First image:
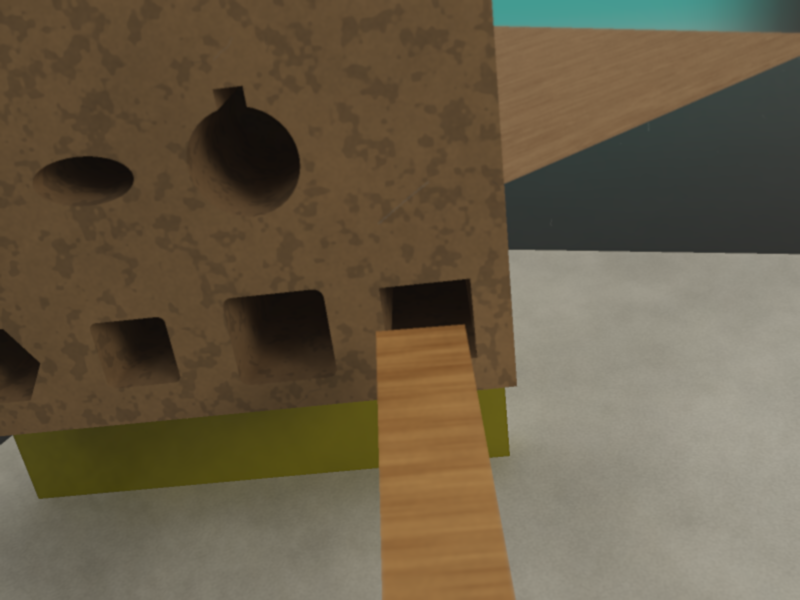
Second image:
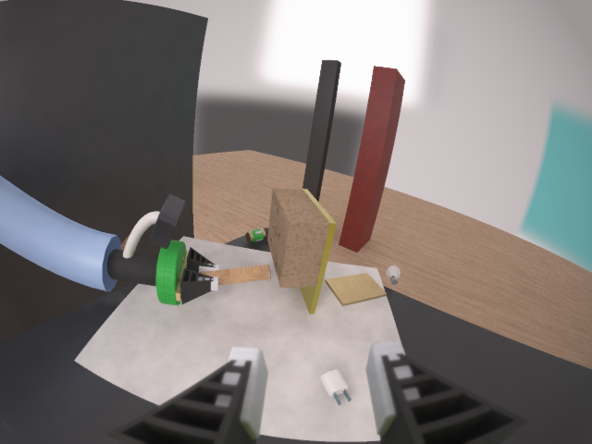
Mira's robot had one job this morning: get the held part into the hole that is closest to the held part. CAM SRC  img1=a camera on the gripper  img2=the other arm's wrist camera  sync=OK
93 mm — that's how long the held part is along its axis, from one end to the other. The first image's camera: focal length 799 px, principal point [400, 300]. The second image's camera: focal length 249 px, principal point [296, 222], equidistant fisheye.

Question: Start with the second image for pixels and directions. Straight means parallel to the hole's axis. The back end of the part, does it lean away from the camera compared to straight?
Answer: Yes
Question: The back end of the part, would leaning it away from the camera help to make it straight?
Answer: No
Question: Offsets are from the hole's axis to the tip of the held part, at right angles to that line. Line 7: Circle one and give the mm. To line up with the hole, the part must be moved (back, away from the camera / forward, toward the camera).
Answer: Forward, toward the camera, 1.1 mm
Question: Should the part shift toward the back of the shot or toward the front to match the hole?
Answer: Toward the front
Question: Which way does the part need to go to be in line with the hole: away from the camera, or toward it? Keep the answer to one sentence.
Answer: It needs to go toward the camera.
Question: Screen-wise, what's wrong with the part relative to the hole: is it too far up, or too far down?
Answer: It's too far up on the screen.
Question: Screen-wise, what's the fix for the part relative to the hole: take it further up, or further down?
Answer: Take it further down on the screen.
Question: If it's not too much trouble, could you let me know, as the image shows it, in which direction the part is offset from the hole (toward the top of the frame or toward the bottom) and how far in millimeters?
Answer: Toward the top of the frame, 0.9 mm
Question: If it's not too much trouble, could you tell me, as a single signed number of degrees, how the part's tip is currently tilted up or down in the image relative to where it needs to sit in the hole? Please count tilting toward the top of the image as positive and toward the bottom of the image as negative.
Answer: +7°
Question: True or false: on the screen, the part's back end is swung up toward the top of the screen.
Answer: False
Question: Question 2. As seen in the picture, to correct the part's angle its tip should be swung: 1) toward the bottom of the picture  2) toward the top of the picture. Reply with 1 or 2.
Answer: 1
